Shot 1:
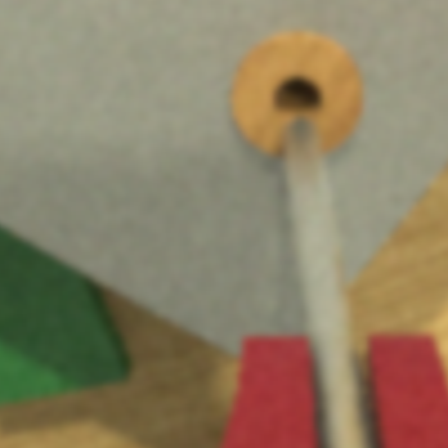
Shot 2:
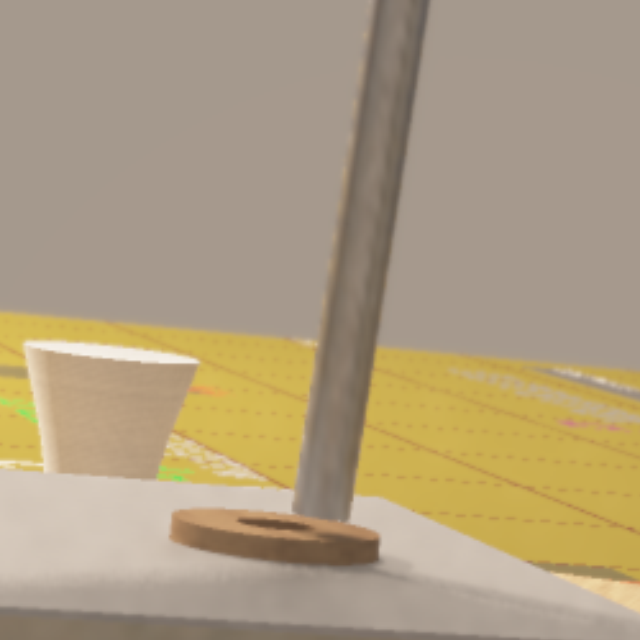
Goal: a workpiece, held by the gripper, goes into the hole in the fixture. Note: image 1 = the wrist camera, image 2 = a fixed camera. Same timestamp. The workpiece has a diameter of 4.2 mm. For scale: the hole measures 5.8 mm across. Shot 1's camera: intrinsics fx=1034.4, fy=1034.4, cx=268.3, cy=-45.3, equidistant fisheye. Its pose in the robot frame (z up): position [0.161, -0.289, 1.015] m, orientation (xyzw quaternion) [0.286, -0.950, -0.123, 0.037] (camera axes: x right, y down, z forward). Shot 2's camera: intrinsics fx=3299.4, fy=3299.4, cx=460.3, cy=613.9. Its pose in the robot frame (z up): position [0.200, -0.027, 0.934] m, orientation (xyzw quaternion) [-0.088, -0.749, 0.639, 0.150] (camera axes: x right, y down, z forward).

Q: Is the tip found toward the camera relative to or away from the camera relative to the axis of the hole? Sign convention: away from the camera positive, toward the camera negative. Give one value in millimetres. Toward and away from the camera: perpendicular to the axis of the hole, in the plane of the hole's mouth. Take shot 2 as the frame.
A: -2
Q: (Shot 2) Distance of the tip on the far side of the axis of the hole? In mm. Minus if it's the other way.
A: -2
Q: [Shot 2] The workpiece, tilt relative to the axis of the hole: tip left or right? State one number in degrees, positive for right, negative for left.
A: -3
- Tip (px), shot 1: (300, 134)
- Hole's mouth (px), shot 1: (297, 99)
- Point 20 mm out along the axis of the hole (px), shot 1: (303, 180)
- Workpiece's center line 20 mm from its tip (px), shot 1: (313, 225)
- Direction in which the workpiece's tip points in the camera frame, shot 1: [-0.04, -0.28, 0.96]
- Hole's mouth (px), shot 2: (276, 524)
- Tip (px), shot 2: (320, 516)
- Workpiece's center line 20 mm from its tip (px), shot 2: (363, 236)
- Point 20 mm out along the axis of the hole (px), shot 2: (305, 245)
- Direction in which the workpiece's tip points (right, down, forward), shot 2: [-0.16, 0.98, 0.13]
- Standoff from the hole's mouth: 1 mm
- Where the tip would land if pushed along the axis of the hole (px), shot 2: (318, 532)
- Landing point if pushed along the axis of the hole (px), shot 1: (299, 129)
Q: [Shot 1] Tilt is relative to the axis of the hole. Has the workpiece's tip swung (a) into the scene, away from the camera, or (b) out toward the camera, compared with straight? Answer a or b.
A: b
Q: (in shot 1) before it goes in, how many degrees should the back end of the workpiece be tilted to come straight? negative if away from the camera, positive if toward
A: +2°
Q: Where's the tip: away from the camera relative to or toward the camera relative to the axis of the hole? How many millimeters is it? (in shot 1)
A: 4 mm away
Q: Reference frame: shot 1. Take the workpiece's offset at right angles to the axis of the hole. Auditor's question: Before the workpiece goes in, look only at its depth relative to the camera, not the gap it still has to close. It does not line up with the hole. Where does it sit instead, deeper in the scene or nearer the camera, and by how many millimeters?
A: Deeper in the scene, 4 mm
